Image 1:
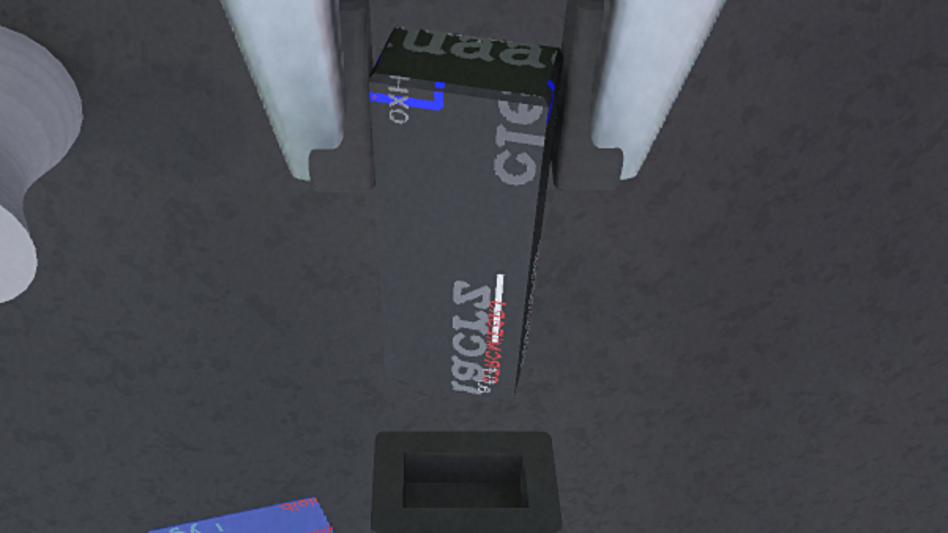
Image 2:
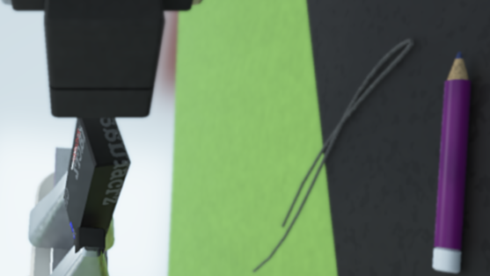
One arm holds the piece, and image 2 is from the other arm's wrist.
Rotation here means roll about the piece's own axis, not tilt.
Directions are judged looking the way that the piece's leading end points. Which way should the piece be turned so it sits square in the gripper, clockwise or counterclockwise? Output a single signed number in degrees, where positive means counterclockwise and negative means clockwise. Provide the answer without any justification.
14.0
